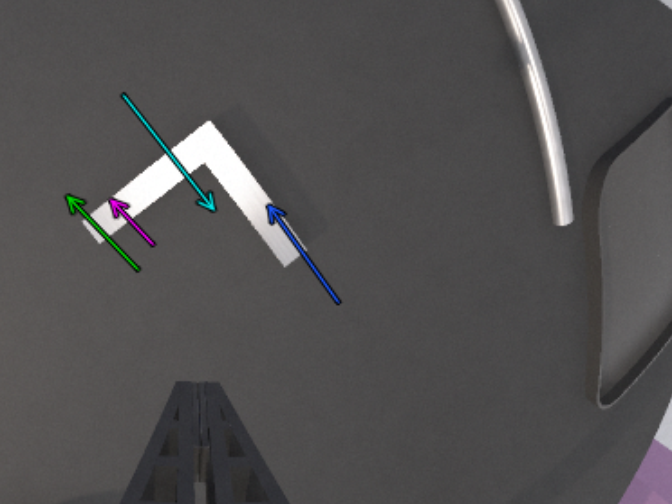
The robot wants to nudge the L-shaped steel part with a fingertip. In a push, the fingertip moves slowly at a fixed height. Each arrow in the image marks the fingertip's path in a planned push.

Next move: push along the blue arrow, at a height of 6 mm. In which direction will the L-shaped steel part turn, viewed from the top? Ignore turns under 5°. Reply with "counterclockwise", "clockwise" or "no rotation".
counterclockwise
